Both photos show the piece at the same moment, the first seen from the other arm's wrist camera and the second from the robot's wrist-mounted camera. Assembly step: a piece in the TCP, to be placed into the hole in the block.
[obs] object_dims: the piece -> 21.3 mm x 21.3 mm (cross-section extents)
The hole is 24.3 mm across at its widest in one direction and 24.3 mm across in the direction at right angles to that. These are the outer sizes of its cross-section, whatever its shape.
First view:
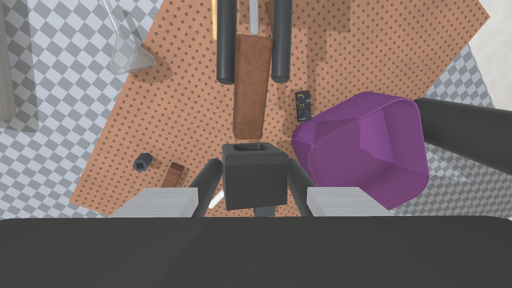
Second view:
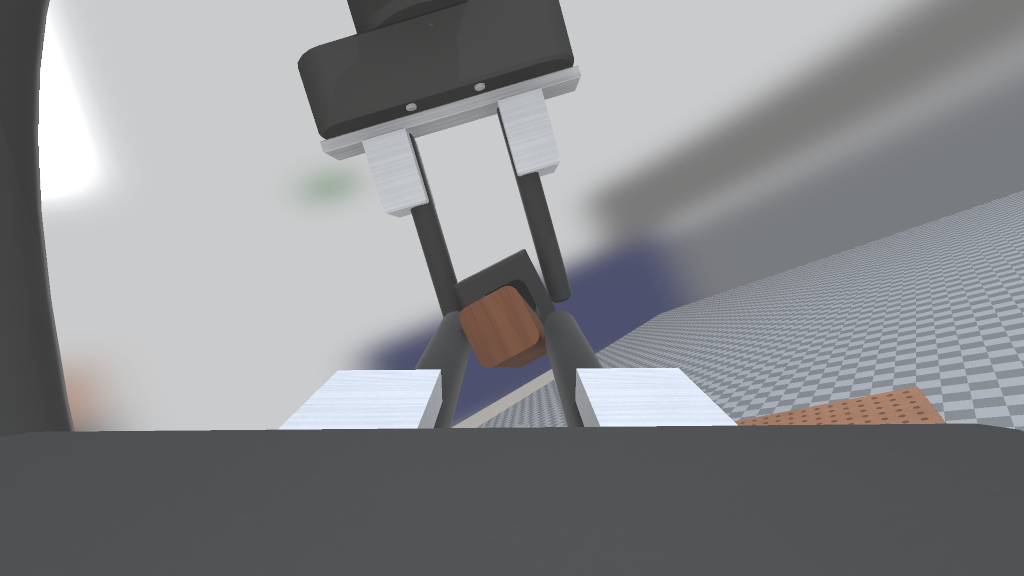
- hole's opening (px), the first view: [250, 147]
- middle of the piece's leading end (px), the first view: [246, 133]
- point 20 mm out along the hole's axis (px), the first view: [250, 119]
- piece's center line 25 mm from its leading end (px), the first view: [249, 103]
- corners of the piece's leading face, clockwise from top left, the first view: [231, 127], [256, 127], [262, 139], [235, 139]
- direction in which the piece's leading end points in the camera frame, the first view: [-0.09, 0.88, 0.47]
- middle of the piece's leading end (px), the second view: [525, 340]
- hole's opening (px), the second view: [510, 308]
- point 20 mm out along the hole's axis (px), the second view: [511, 314]
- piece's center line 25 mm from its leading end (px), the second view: [518, 336]
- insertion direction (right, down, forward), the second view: [-0.01, -0.10, 1.00]
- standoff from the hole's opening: 8.4 mm
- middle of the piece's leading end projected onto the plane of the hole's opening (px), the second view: [524, 336]
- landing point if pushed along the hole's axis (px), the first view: [246, 143]
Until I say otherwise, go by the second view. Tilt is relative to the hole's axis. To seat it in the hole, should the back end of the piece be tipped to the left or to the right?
right
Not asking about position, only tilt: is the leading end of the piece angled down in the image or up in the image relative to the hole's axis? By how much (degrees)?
down, 16°
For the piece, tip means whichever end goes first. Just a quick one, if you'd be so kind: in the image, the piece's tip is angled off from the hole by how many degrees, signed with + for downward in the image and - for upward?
+16°
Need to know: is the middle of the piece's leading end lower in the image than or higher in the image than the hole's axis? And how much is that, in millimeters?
lower, 14.1 mm
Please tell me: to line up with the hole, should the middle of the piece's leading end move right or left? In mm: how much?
left, 7.1 mm
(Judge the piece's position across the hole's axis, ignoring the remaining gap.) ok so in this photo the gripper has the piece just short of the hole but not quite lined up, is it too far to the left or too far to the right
too far to the right
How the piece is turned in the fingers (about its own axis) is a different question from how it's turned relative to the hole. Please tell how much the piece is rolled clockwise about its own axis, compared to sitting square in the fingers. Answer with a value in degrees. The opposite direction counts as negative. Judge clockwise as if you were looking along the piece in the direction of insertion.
-27
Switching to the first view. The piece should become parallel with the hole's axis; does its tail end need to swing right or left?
left
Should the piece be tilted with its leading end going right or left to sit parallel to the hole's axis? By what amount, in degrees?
right, 4°
